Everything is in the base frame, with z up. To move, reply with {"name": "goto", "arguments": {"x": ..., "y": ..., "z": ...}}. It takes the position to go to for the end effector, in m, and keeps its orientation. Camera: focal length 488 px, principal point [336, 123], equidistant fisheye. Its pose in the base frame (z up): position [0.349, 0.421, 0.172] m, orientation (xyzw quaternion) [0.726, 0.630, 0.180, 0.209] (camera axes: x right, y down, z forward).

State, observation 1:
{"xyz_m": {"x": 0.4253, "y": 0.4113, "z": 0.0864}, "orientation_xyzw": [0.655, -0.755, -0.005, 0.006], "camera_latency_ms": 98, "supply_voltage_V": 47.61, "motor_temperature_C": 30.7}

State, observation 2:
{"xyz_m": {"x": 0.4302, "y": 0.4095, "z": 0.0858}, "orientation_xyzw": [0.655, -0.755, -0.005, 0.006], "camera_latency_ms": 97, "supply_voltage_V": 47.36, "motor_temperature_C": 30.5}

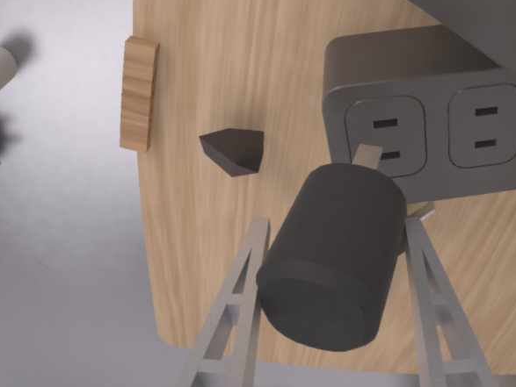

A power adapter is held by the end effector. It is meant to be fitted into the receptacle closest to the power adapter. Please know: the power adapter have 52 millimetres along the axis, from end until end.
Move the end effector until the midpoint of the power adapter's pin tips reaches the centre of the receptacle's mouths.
{"name": "goto", "arguments": {"x": 0.4373, "y": 0.4154, "z": 0.0639}}
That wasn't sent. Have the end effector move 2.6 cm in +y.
{"name": "goto", "arguments": {"x": 0.4302, "y": 0.4355, "z": 0.0858}}
